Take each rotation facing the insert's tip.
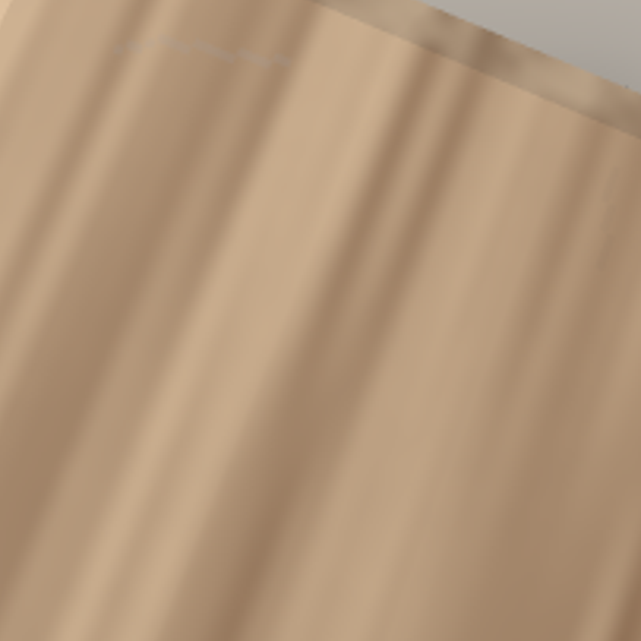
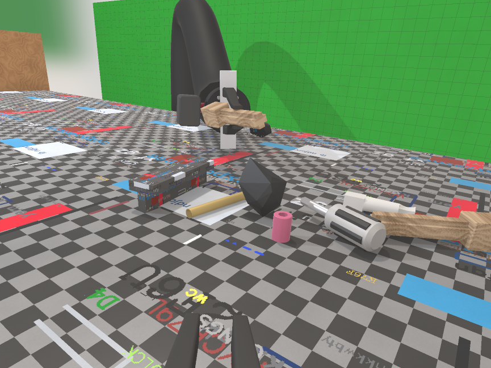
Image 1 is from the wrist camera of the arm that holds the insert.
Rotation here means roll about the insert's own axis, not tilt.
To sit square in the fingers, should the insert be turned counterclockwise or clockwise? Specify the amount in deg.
Clockwise, 20 degrees
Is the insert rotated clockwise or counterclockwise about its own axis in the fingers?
Counterclockwise
